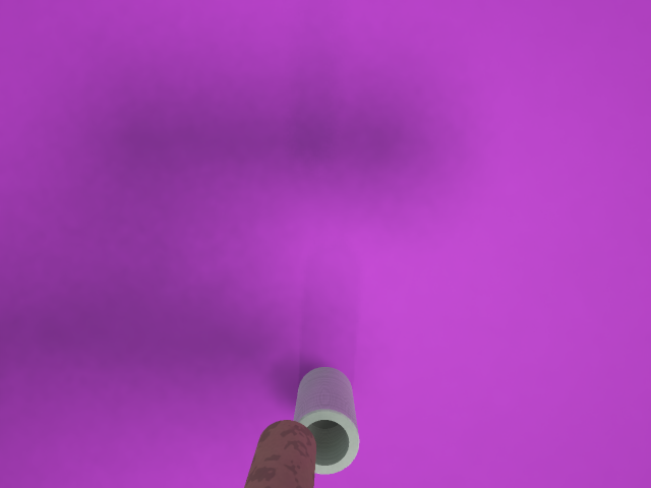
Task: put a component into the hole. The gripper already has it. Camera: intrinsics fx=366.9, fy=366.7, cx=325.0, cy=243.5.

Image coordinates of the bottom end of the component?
[287, 447]
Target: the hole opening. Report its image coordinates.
[324, 442]
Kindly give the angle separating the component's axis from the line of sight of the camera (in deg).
36
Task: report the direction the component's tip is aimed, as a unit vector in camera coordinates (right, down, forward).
[0.02, -0.11, 0.99]
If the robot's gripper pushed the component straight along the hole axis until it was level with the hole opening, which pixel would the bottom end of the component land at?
[294, 405]
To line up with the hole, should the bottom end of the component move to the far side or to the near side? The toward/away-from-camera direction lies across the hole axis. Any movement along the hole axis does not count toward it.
Far side
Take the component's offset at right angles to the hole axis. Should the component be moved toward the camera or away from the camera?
away from the camera
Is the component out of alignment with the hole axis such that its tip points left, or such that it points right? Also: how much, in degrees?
1° right
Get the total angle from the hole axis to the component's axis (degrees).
1
